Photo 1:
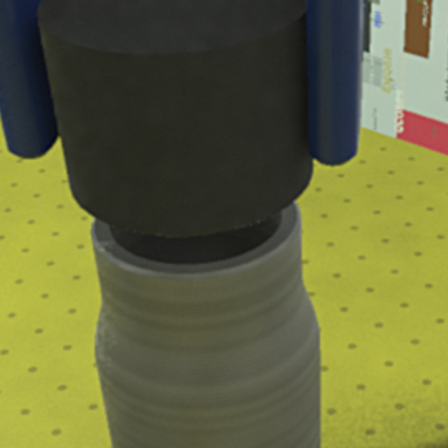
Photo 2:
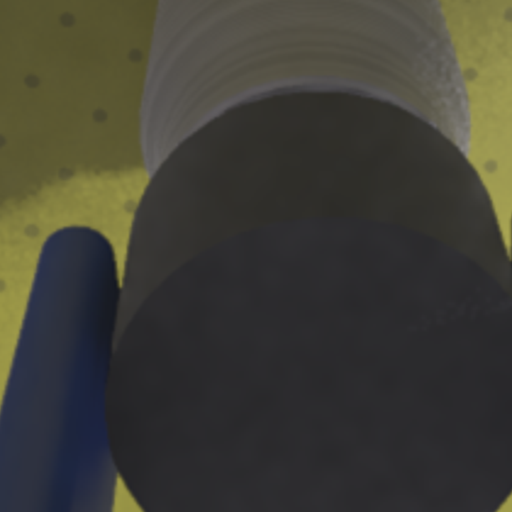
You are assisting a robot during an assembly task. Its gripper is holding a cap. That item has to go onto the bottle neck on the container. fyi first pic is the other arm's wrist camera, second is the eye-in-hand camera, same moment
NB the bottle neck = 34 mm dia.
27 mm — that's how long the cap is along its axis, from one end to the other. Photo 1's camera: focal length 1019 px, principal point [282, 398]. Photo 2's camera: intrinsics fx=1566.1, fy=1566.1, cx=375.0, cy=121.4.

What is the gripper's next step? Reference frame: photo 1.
It's lined up and straight, so push it straight on.
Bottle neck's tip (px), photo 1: [196, 216]
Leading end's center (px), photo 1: [192, 172]
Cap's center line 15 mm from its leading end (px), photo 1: [183, 80]
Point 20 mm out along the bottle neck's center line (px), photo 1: [184, 98]
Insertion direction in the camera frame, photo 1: [0.03, 0.76, 0.65]
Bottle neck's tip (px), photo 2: [313, 225]
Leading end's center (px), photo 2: [315, 261]
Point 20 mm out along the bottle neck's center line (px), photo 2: [320, 324]
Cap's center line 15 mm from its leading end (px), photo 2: [321, 340]
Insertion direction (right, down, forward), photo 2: [-0.07, -0.41, 0.91]
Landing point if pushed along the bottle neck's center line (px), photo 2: [313, 225]
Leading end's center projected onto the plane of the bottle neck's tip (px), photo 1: [196, 217]
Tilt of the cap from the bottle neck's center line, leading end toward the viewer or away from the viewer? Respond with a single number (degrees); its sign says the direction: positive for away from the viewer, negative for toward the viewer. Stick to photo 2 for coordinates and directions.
0
